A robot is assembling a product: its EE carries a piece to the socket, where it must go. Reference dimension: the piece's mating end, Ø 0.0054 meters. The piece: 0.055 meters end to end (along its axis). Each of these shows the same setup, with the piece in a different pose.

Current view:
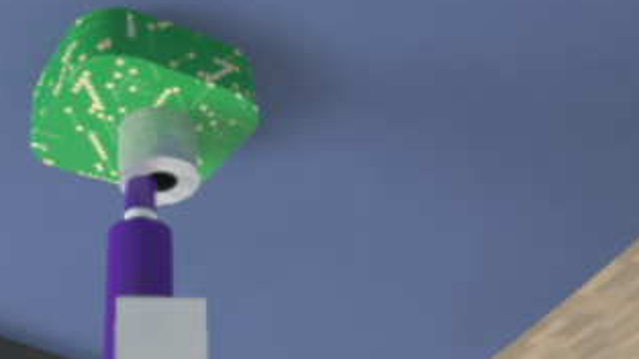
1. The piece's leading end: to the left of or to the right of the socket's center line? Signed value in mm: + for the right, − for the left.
-3.3

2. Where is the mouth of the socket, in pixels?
(159, 182)

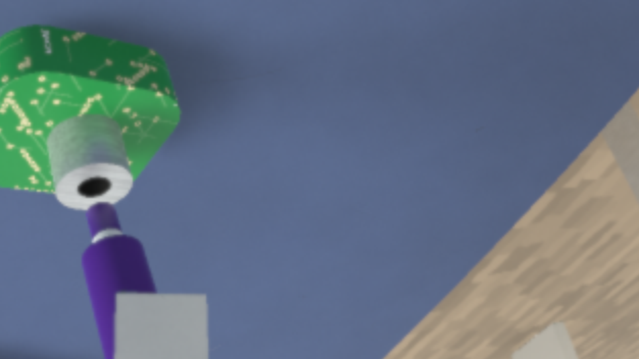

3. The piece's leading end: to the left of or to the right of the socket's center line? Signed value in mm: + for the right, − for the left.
0.2

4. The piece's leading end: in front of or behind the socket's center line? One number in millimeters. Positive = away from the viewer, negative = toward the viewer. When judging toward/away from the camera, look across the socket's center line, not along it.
1.3

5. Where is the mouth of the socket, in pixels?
(94, 187)

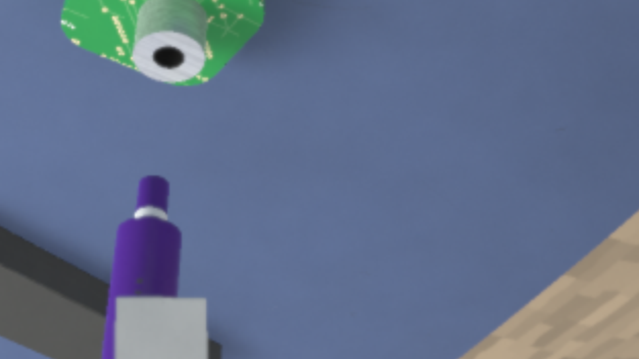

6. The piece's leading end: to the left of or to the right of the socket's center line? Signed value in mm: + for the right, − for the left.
-0.4

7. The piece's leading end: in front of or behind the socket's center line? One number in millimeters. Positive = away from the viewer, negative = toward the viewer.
1.2

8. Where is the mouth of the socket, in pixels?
(168, 57)

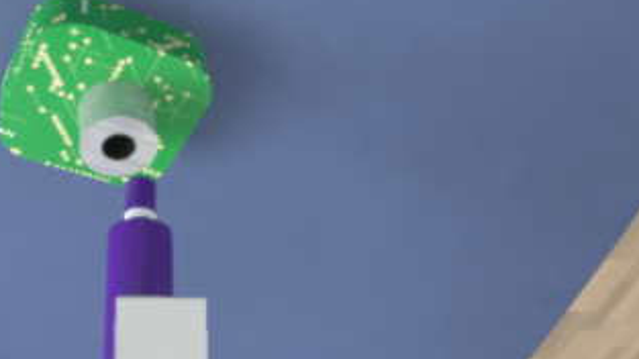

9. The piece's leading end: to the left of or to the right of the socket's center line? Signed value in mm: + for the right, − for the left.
3.2

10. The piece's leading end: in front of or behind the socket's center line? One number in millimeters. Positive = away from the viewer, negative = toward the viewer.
1.4

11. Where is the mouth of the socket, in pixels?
(118, 147)

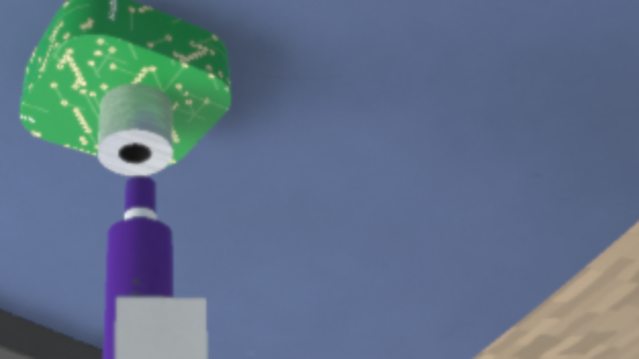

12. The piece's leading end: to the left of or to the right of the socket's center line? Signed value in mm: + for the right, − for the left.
1.1

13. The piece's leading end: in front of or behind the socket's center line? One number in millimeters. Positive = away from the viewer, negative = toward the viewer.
-5.6

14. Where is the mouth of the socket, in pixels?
(135, 153)

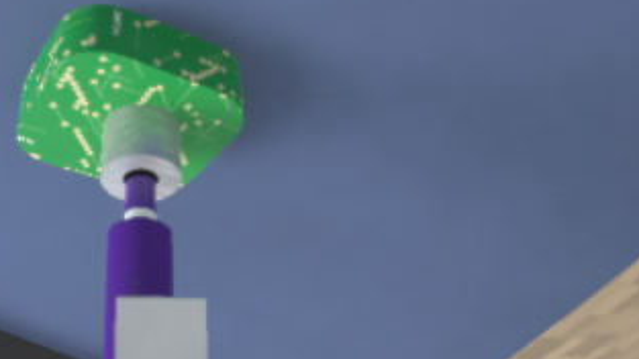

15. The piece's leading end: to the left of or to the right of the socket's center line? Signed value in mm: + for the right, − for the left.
0.0

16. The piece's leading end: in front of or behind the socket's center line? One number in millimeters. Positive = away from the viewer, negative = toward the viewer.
0.0

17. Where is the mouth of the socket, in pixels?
(140, 179)

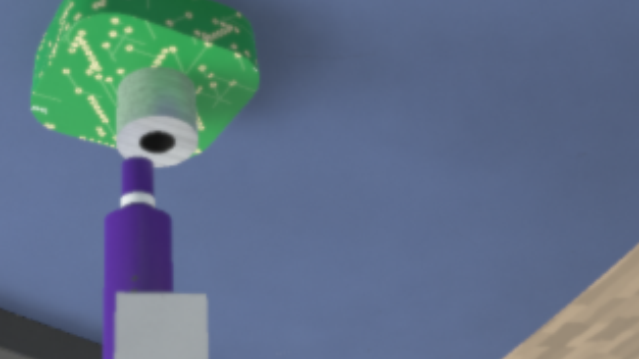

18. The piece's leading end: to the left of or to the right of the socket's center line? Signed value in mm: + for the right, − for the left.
-3.3

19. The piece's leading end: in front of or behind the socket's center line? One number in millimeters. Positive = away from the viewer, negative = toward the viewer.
-1.3

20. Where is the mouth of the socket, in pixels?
(157, 142)

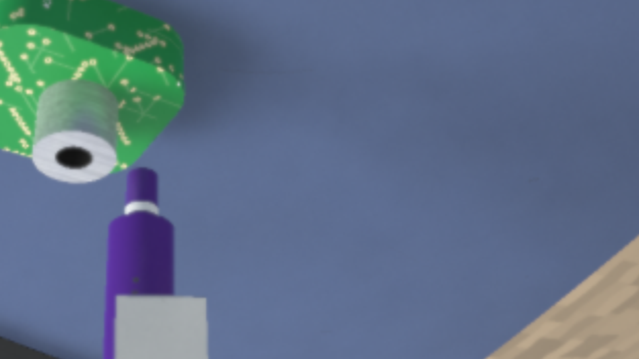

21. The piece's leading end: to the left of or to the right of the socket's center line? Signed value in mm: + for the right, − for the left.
11.5

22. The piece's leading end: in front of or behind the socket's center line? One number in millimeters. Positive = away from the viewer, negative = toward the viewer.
3.7

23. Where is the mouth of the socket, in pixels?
(74, 158)
